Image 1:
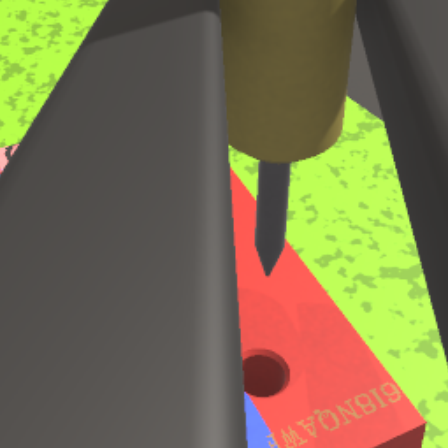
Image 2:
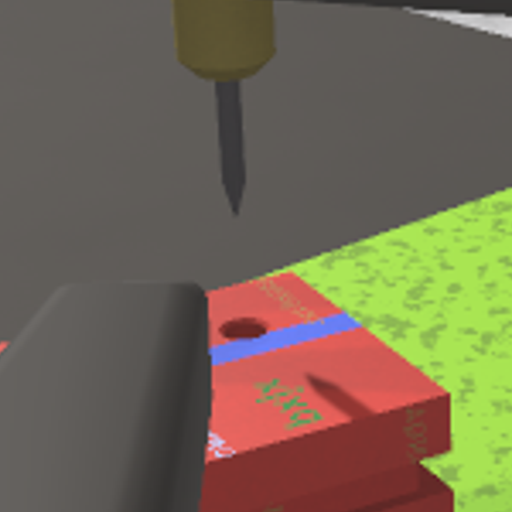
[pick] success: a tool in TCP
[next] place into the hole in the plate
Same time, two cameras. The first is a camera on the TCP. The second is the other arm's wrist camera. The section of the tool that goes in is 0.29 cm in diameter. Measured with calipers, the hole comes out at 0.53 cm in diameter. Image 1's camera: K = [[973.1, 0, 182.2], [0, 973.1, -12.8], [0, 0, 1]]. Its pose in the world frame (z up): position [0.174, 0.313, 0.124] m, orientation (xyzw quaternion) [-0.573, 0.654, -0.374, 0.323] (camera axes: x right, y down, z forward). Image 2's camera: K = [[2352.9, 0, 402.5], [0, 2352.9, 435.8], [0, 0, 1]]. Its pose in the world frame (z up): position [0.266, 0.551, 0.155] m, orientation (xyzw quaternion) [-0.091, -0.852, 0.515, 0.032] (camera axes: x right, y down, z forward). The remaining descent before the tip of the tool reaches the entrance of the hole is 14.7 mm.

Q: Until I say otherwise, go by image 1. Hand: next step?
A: It's lined up and straight, so push it straight in.
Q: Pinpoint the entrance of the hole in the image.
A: x=260, y=372
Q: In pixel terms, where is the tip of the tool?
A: x=267, y=275
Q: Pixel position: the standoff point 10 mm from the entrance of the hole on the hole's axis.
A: x=265, y=307
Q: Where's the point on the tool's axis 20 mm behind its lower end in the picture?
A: x=277, y=116
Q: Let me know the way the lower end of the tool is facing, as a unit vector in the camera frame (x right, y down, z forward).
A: [0.00, 0.85, 0.52]
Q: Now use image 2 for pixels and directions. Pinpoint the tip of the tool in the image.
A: x=236, y=215
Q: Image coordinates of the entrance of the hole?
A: x=244, y=328
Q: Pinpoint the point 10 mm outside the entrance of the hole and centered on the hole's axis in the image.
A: x=238, y=252
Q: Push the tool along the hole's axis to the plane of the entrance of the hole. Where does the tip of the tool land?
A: x=244, y=328
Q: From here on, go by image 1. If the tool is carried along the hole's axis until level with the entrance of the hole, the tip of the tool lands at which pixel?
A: x=260, y=373
